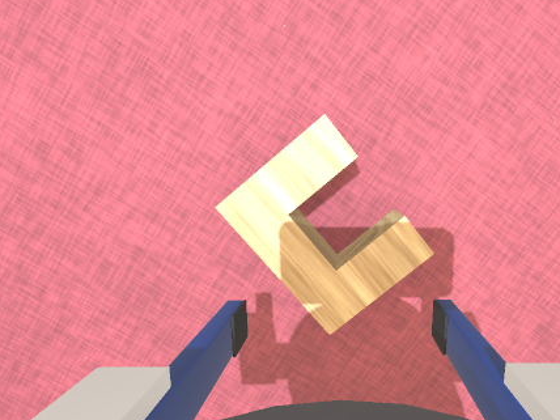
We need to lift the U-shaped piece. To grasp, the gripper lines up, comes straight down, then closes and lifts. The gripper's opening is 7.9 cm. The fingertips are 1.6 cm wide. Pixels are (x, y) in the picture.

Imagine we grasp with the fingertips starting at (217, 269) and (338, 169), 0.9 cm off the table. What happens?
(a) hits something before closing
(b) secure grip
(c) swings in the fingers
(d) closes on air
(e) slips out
a
